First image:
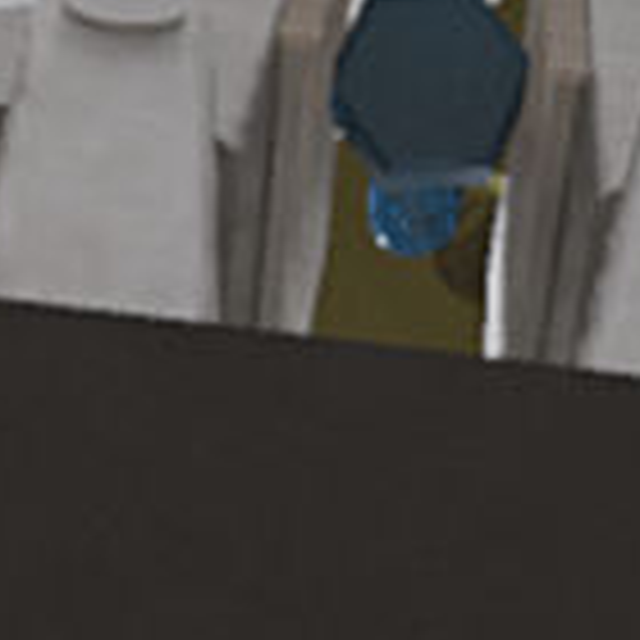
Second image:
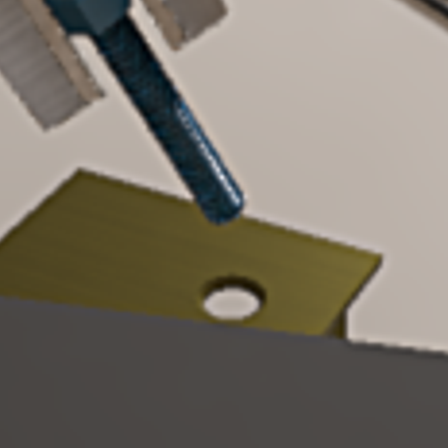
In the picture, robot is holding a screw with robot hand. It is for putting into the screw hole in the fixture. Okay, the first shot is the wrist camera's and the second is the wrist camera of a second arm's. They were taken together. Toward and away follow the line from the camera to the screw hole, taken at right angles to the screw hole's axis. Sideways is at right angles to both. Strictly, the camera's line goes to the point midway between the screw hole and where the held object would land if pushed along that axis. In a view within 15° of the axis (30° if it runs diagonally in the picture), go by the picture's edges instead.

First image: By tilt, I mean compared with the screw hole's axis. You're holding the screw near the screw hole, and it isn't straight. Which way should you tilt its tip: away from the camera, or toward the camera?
toward

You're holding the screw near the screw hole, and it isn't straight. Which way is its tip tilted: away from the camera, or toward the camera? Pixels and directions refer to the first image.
away
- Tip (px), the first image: (413, 213)
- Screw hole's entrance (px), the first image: (492, 240)
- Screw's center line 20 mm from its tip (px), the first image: (420, 156)
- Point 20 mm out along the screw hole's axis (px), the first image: (374, 182)
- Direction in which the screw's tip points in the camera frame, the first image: [-0.08, 0.13, 0.99]
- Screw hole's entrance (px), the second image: (231, 296)
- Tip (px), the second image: (226, 209)
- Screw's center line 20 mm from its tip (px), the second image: (157, 100)
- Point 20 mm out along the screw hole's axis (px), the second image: (227, 170)
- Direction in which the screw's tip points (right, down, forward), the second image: [0.41, 0.63, 0.66]
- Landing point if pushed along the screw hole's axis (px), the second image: (229, 293)
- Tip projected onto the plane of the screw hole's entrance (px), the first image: (490, 250)
